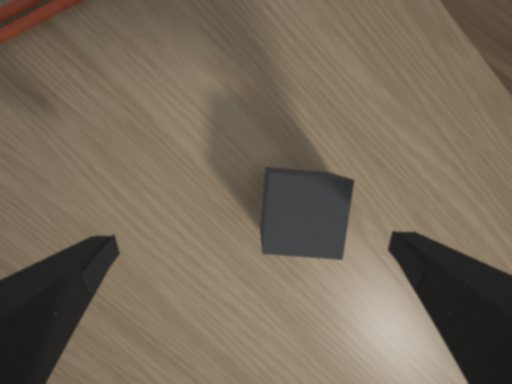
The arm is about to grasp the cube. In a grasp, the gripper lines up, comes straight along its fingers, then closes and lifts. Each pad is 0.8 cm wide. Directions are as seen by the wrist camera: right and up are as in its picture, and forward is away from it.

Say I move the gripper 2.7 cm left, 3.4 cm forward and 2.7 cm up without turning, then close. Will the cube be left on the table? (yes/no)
yes
